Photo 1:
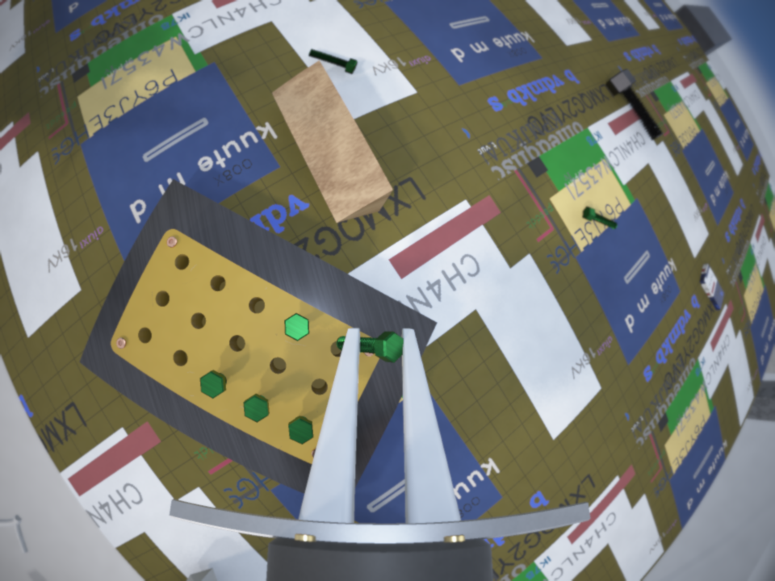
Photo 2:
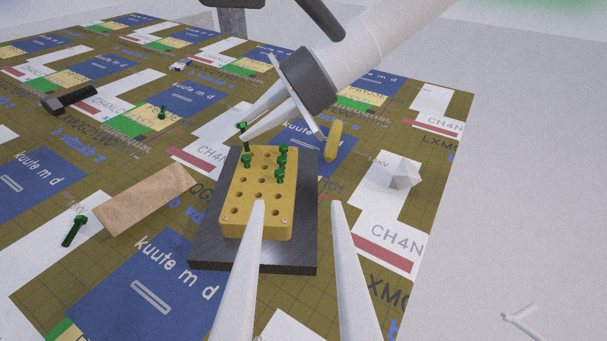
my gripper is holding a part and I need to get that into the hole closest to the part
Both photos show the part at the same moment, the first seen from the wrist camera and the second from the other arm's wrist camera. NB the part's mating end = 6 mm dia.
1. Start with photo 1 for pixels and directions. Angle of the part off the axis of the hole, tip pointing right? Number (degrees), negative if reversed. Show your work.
Tip at x=341, y=343
30 mm back along its center line: x=393, y=347
If it were straight, that would be at x=351, y=345
The difference has a component of 43.8 px right
At about 2.98 px/mm, that's 43.8 / 2.98 = 14.7 mm
Its back end leans asin(14.7 / 30) = 29° that way, so its tip points left
Answer: -29

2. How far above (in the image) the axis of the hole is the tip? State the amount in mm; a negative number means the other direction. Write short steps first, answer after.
Tip at x=341, y=343, hole at x=338, y=348
Gap along the axis ≈ 3.9 mm
Pushed straight in, it lands at x=341, y=342
Its miss has a component of 6.1 px toward the top of the picture
Scale that way ≈ 2.42 px/mm
Offset = 6.1 / 2.42 = 2.5 mm
Answer: 2.5

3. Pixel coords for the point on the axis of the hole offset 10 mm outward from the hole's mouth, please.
x=341, y=350

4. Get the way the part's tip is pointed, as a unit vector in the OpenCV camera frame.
[-0.67, 0.07, 0.74]

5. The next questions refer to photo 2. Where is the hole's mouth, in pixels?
x=250, y=154

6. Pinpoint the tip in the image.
x=247, y=151

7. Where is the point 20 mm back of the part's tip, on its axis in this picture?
x=243, y=132

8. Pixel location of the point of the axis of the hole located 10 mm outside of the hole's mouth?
x=249, y=146

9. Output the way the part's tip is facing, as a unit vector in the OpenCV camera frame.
[0.16, 0.95, 0.25]

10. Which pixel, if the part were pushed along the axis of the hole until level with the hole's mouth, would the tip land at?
x=248, y=154
